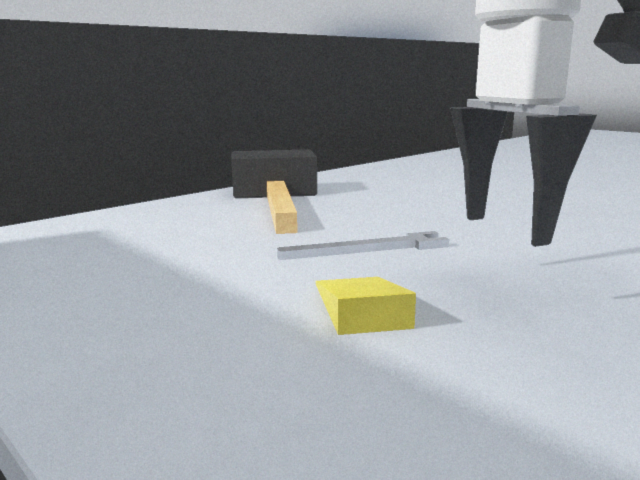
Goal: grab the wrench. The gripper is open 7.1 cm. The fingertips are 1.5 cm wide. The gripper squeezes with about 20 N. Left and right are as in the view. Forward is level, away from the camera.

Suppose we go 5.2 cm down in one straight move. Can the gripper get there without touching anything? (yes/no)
no
